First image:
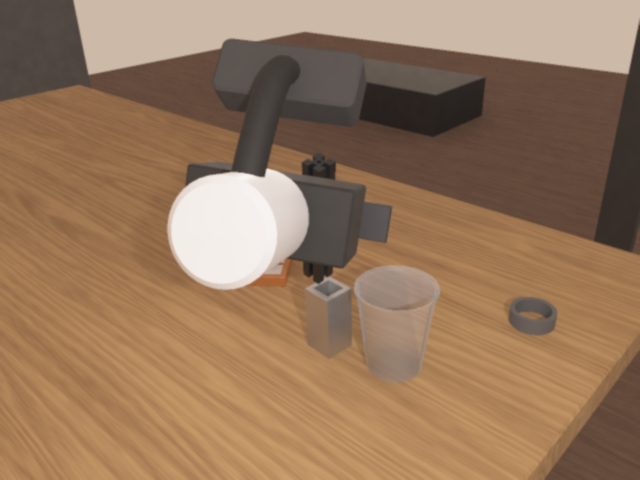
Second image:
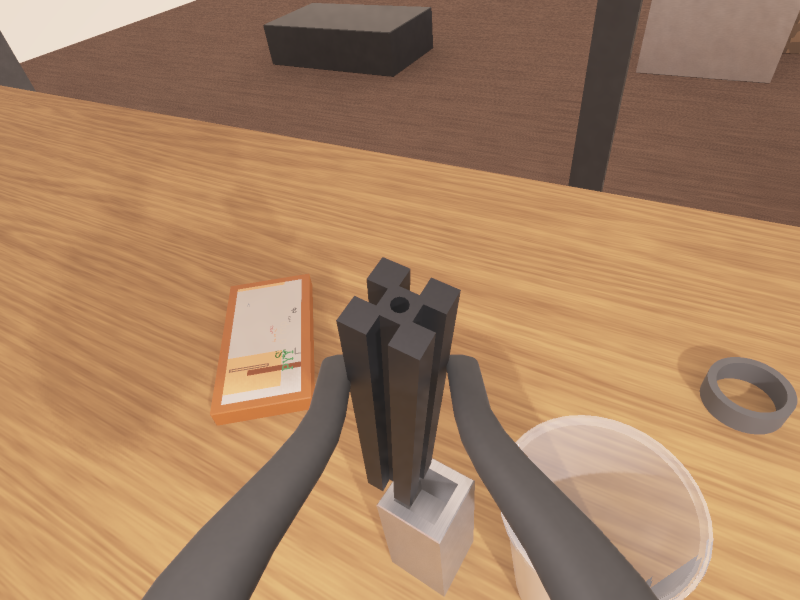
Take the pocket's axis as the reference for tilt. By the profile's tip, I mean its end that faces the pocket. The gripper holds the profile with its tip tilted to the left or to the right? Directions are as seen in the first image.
The tip is tilted to the left.
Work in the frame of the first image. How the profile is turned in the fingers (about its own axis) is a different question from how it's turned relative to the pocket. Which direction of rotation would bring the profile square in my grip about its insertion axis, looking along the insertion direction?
Counterclockwise
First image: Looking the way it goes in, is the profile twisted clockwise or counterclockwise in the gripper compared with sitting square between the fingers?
It's twisted clockwise in the gripper.
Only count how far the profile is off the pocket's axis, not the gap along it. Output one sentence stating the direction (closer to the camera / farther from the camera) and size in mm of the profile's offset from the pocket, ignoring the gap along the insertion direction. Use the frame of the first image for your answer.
The profile is 4.0 mm farther from the camera.
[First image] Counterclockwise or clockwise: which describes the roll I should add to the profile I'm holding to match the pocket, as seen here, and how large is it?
Clockwise, 4°.
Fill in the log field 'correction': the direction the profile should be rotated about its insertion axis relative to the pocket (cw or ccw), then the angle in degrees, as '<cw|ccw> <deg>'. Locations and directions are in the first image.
cw 4
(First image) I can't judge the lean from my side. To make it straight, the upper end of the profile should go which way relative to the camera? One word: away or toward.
away
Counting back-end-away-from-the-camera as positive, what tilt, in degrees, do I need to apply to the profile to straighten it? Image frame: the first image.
13 degrees
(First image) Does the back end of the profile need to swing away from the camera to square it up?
Yes
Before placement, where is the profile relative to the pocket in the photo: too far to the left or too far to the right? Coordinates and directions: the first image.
It's too far to the left.
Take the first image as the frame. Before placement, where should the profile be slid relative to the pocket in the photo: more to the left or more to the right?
It should be slid more to the right.
